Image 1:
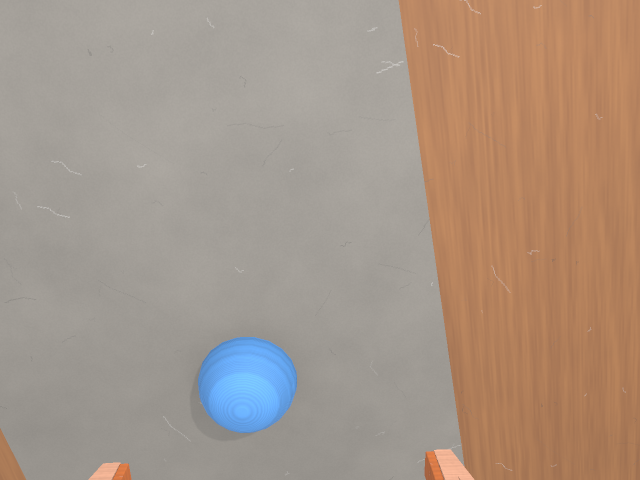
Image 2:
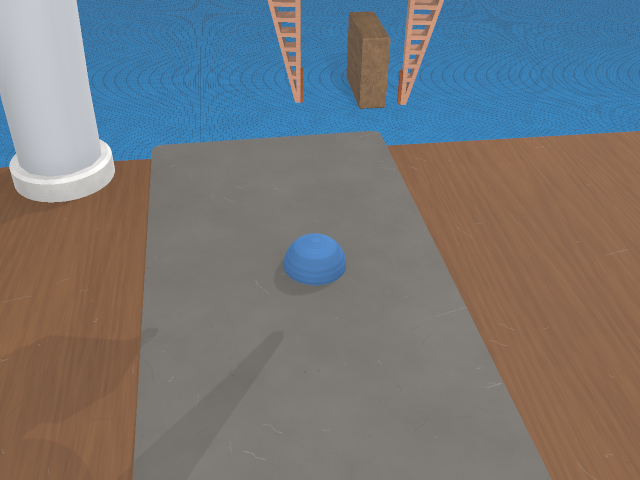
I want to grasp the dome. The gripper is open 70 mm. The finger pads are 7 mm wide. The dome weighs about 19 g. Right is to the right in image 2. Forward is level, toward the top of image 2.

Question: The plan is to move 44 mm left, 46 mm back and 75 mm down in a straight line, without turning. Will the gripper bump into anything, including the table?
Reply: No.
